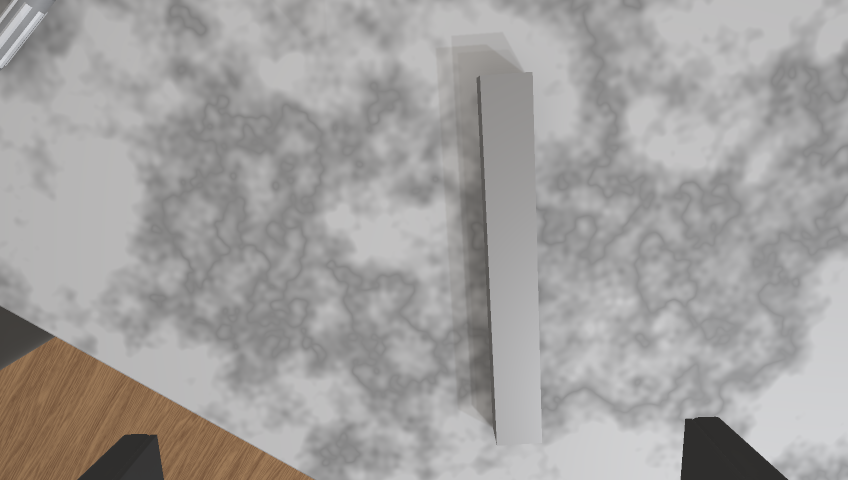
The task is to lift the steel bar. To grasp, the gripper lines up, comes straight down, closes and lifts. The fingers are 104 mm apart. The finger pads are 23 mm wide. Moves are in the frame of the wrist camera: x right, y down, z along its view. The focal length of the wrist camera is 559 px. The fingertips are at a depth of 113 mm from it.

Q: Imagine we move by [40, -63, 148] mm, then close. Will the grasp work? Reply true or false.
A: true

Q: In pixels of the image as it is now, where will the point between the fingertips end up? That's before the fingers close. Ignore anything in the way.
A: [510, 208]
